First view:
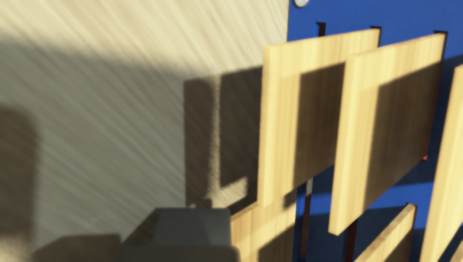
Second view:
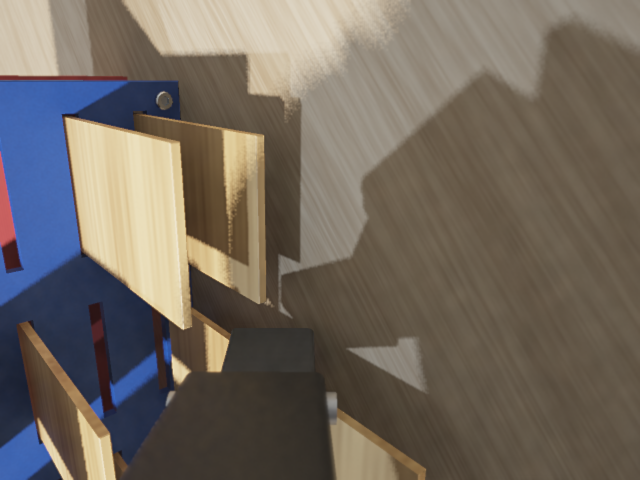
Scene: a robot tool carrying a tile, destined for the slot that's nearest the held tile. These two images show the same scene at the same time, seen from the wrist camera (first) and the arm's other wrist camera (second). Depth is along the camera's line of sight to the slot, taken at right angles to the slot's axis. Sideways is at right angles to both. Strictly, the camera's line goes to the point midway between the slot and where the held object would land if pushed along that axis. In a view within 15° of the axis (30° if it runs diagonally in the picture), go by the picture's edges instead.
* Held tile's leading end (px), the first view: [292, 226]
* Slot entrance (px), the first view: [304, 219]
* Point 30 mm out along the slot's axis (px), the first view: [258, 253]
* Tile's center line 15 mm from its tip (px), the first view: [269, 243]
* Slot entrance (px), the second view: [160, 341]
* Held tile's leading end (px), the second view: [173, 348]
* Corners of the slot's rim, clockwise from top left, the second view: [149, 288], [162, 285], [171, 390], [159, 395]
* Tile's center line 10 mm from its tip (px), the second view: [189, 361]
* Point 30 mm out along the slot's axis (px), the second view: [207, 382]
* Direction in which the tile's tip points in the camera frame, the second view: [-0.66, -0.25, 0.71]
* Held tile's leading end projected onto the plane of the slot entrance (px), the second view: [163, 339]
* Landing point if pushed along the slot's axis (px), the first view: [301, 219]

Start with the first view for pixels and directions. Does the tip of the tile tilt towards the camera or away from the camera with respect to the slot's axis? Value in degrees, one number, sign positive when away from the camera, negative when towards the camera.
0

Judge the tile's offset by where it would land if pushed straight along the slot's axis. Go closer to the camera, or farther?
Closer.

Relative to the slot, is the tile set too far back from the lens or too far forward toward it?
Too far back from the lens, 1.0 mm.
